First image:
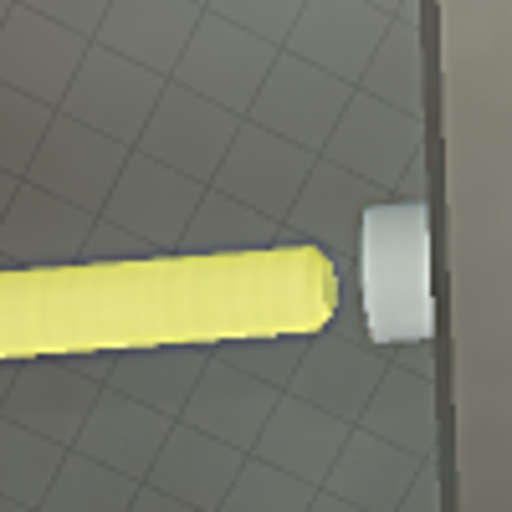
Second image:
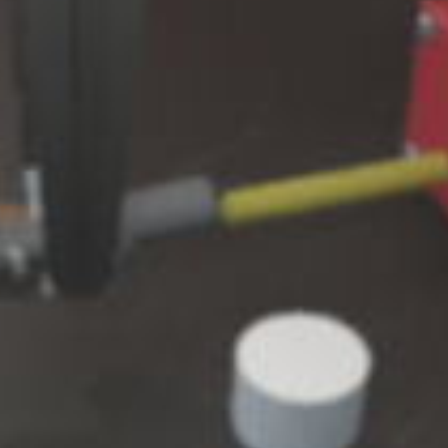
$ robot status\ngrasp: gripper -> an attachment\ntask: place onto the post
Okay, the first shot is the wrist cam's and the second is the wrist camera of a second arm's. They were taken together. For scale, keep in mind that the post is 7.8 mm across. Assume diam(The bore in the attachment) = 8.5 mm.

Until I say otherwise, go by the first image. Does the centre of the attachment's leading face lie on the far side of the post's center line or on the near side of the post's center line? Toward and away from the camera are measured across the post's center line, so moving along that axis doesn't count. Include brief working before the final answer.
The first image: leading end at (370, 274), post at (328, 287)
The second image: leading end at (208, 202), post at (224, 210)
Let g be the gap along the axis, d the offset away from the first image's camera, and s the offset downward in the first image
s ≈ -0.8 mm
In the first image it looks 3.7 mm out along the axis: 0.97 g + 0.23 d = 3.7
In the second image it looks -2.5 mm across the axis (down is positive): 0.53 d - 0.85 s = -2.5
Solving: g = 5.2 mm, d = -6.0 mm
=> near side

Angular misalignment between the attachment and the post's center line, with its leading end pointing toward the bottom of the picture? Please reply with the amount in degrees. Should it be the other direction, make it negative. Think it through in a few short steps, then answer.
Leading end at (370, 274)
10 mm back along its center line: (481, 265)
If it were straight, that would be at (480, 265)
The difference has a component of 0.4 px toward the bottom of the picture
At about 11.15 px/mm, that's 0.4 / 11.15 = 0.0 mm
Its rear end leans asin(0.0 / 10) = 0° that way
=> 0

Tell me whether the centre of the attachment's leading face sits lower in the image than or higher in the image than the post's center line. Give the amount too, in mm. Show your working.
Leading end at (370, 274), post at (328, 287)
Gap along the axis ≈ 5.2 mm
Pushed straight on, it lands at (312, 279)
Its miss has a component of 9.3 px toward the top of the picture
Scale that way ≈ 10.99 px/mm
Offset = 9.3 / 10.99 = 0.8 mm
=> higher, 0.8 mm
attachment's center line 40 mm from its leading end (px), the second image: (37, 240)
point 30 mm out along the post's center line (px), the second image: (100, 234)
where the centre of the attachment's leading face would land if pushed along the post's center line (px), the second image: (229, 198)
